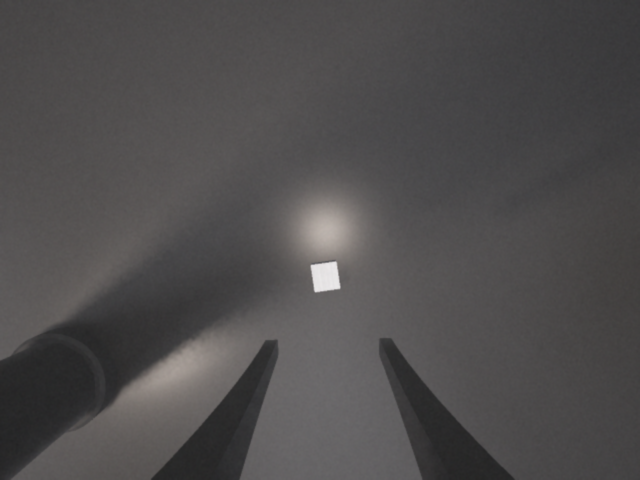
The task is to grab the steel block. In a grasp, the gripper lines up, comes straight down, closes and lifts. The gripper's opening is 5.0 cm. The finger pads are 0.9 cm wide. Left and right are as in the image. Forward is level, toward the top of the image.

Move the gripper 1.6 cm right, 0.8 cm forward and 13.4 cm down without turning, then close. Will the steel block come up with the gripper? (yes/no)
no

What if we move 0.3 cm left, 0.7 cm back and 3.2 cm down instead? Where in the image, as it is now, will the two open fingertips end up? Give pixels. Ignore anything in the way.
(280, 338) and (364, 337)

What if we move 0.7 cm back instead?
(278, 361) and (378, 359)
